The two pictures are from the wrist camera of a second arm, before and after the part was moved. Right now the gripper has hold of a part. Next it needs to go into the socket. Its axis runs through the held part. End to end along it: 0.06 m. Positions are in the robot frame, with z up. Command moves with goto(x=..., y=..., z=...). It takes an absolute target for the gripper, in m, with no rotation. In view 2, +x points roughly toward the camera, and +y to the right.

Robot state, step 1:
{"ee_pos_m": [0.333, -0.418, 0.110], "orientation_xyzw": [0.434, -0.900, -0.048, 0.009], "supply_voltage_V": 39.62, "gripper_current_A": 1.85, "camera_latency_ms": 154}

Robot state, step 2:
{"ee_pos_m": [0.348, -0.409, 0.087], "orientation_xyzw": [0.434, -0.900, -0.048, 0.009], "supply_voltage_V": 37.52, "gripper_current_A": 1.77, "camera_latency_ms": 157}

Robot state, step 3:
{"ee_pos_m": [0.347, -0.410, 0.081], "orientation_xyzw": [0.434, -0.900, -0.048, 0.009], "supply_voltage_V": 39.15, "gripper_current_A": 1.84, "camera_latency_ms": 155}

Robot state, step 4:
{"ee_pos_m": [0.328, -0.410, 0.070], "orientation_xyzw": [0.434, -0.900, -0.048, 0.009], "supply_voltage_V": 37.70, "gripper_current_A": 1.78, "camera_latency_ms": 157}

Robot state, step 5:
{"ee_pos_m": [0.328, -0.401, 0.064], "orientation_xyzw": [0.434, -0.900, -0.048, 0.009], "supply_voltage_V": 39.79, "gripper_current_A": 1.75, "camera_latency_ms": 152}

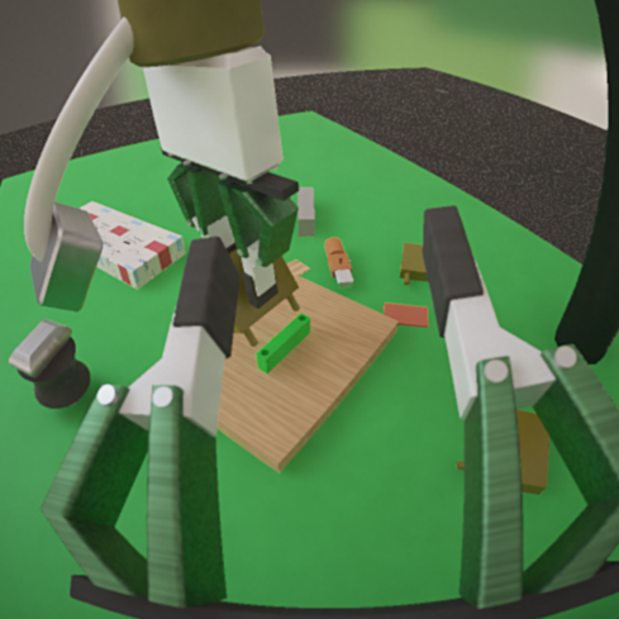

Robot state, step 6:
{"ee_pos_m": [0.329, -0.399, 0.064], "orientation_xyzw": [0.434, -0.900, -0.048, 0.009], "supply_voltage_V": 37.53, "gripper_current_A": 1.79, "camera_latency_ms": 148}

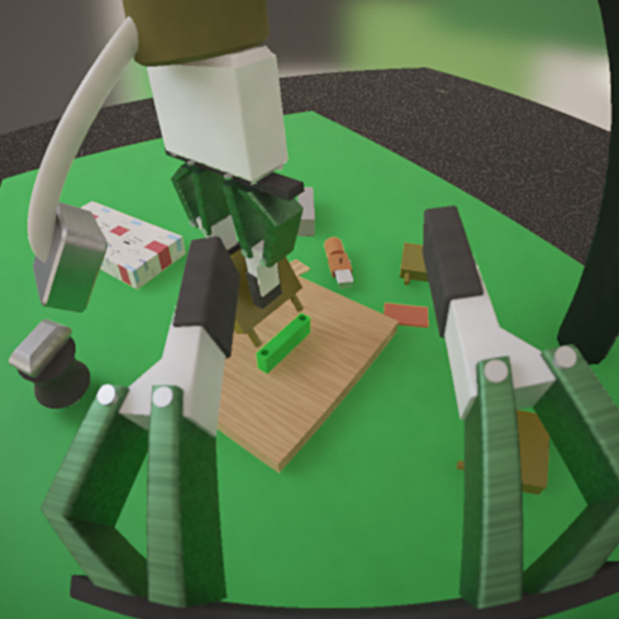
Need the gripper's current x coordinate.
0.329 m
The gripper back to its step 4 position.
goto(x=0.328, y=-0.410, z=0.070)
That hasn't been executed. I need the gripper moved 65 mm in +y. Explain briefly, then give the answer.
Now at [0.329, -0.399, 0.064]
Move by [0.000, 0.065, 0.000]
x: 0.329 + 0.000 = 0.329
y: -0.399 + 0.065 = -0.334
z: 0.064 + 0.000 = 0.064
=> goto(x=0.329, y=-0.334, z=0.064)
